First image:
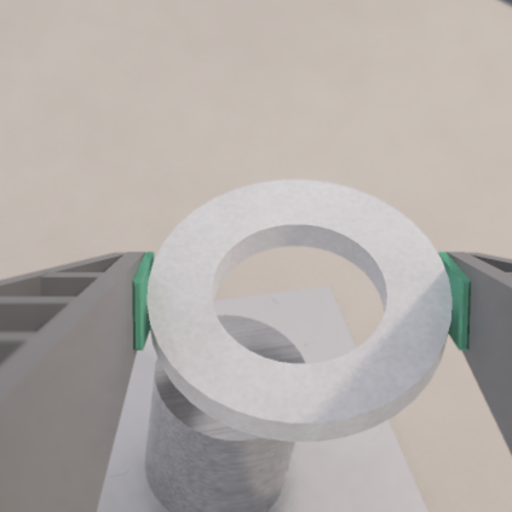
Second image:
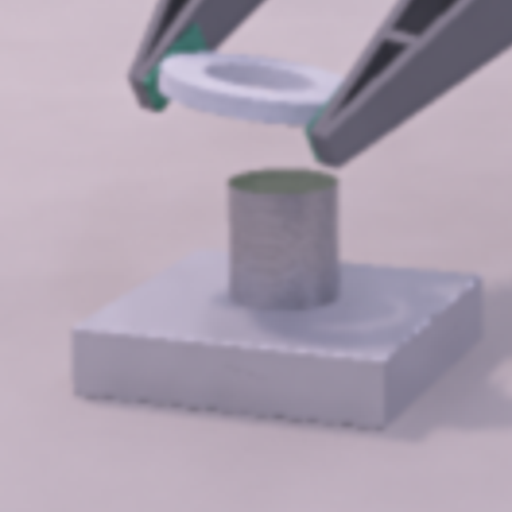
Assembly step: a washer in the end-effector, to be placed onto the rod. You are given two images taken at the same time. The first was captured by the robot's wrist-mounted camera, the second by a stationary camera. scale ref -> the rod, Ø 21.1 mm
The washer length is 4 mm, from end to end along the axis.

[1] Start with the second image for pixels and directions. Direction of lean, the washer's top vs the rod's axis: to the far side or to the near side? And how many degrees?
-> 1° to the near side
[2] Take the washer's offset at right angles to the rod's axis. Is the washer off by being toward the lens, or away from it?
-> Away from the lens, 5 mm.
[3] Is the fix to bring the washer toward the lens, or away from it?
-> Toward the lens, 5 mm.
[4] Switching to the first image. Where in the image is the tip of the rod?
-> [232, 374]
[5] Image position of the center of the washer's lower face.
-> [298, 311]
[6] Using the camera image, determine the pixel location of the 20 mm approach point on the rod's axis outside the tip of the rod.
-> [251, 275]
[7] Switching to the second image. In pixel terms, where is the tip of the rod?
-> [283, 181]
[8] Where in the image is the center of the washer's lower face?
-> [256, 99]
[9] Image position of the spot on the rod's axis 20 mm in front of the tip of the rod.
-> [281, 76]
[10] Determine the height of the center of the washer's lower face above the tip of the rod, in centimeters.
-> 1.5
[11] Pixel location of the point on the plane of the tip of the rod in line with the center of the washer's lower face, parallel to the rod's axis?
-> [257, 176]
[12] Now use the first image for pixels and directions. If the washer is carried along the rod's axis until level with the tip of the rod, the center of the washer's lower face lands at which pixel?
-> [281, 382]
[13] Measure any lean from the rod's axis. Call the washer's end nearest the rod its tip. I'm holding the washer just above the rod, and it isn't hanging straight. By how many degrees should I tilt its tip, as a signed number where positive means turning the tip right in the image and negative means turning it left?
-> -6°
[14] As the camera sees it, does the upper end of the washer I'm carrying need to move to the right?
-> Yes
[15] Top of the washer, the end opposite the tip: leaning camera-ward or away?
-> Camera-ward
